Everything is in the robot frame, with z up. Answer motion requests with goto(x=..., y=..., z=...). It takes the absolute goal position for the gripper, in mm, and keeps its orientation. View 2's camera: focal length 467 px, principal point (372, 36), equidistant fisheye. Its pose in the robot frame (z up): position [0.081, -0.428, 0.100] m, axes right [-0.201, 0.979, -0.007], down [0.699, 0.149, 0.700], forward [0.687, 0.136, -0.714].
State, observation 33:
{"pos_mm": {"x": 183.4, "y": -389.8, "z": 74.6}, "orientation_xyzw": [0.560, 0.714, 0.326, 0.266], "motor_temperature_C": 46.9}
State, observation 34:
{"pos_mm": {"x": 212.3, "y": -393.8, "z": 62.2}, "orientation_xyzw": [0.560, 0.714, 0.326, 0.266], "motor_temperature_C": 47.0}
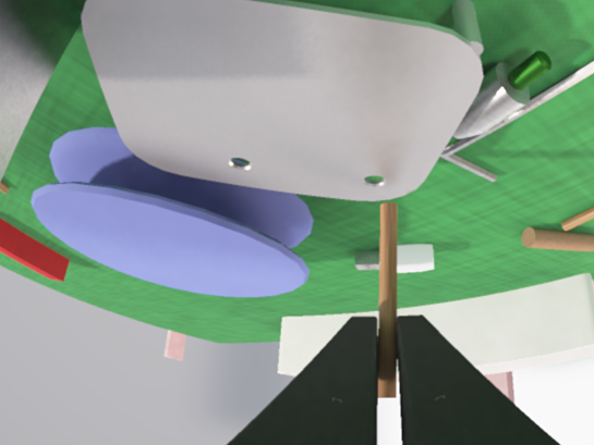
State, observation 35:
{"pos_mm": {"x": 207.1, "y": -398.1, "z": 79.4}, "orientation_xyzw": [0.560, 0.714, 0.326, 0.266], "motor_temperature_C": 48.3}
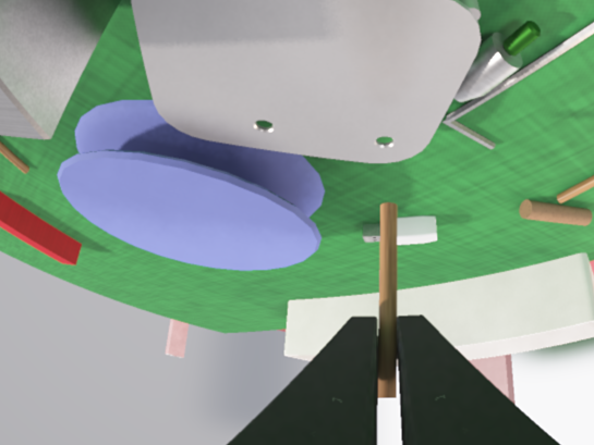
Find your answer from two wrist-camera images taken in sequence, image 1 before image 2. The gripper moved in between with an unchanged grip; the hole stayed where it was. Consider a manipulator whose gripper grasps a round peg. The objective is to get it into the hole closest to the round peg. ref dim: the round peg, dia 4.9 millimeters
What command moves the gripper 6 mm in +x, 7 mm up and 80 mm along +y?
goto(x=213.1, y=-318.1, z=86.4)
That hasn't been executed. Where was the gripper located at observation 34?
{"x": 212.3, "y": -393.8, "z": 62.2}
